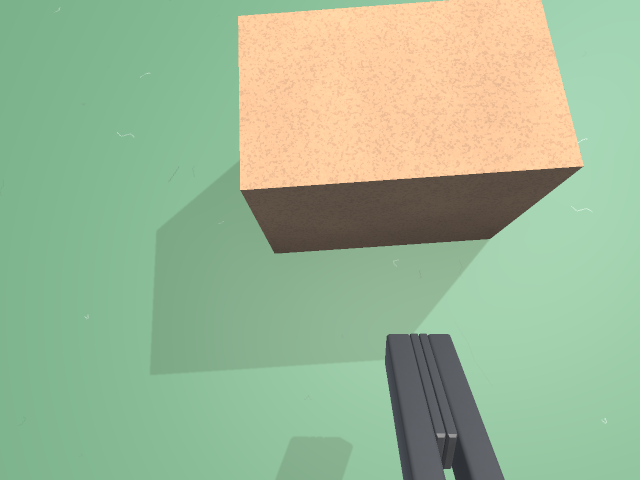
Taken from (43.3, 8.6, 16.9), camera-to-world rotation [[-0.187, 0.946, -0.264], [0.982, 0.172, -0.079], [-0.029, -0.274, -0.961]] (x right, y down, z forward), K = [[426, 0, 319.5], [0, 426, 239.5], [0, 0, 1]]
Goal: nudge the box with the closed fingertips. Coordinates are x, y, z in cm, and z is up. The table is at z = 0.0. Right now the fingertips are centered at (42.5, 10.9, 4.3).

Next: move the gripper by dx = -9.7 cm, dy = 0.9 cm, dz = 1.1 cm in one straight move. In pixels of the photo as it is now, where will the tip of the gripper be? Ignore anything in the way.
(488, 43)

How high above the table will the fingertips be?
5.4 cm

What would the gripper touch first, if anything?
The box
